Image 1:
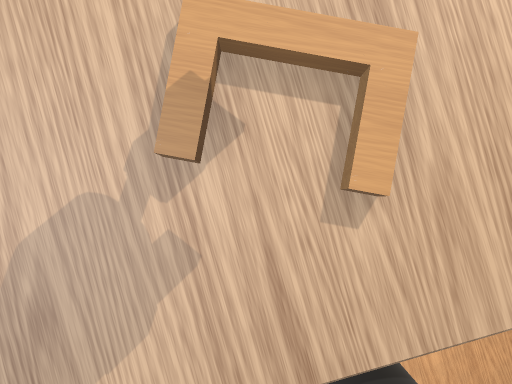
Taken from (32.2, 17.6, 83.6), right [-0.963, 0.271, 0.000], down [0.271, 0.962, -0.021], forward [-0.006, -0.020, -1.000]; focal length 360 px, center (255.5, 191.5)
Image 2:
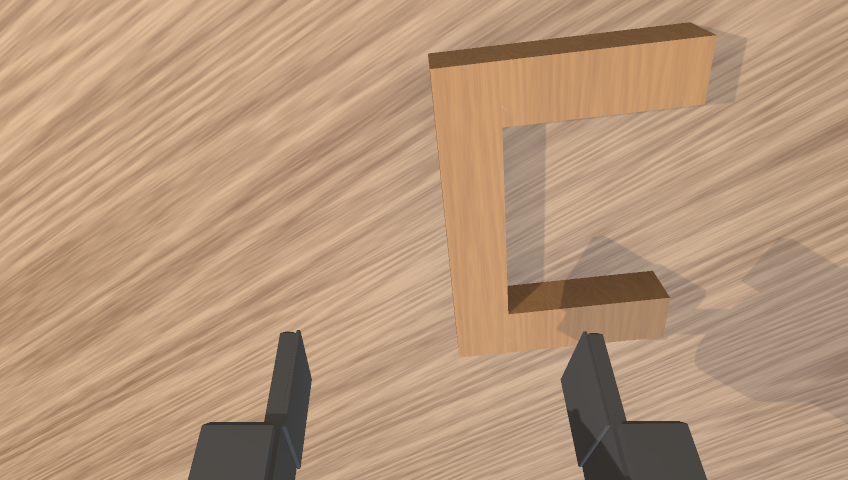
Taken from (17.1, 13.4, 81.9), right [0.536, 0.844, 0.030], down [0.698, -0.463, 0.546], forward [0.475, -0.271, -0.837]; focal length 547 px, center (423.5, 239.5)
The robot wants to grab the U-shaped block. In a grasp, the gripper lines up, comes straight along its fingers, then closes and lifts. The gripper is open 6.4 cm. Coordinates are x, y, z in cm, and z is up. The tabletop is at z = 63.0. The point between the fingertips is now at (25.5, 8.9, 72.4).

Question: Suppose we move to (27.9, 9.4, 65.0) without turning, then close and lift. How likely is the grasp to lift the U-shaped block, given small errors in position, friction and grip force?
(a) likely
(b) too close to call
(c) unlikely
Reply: b

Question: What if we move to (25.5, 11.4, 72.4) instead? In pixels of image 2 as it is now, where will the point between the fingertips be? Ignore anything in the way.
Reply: (535, 311)

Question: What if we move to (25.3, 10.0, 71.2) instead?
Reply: (471, 296)
